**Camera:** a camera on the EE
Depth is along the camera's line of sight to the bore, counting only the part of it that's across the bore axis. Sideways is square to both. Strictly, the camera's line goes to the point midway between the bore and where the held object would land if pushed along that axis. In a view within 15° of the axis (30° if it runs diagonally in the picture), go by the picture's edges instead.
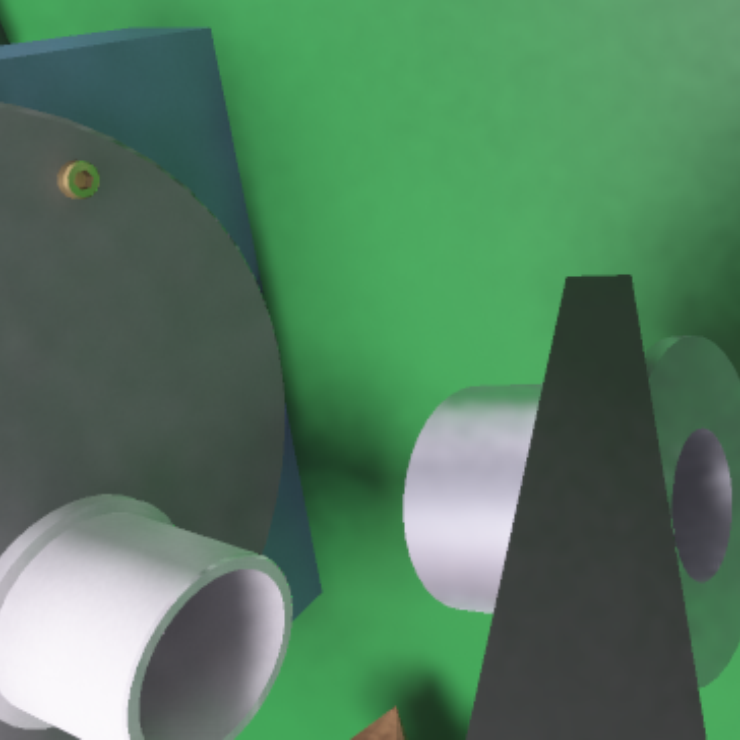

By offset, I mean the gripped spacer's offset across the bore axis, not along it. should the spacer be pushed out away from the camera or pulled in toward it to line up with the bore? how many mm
pushed out away from the camera, 21.8 mm

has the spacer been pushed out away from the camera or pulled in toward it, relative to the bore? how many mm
pulled in toward the camera, 21.8 mm

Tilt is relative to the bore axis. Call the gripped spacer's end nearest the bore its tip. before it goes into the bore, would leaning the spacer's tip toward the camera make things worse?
no

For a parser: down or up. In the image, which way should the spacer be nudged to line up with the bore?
down

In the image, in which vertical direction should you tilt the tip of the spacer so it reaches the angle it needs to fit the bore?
Up
